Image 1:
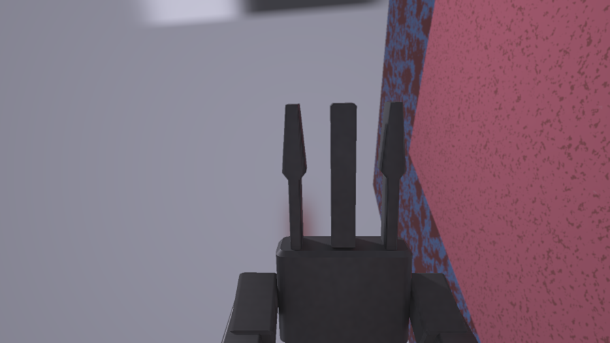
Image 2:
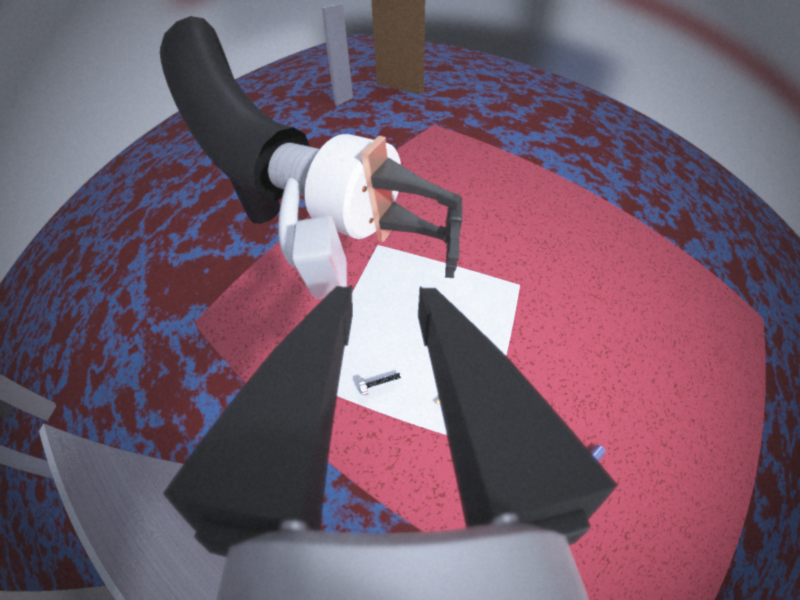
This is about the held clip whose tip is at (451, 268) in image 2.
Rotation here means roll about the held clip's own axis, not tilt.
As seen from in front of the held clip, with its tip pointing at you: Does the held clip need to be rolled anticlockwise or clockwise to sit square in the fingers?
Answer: anticlockwise
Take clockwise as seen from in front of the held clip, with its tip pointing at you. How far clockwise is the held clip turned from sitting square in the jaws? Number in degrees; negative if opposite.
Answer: 4
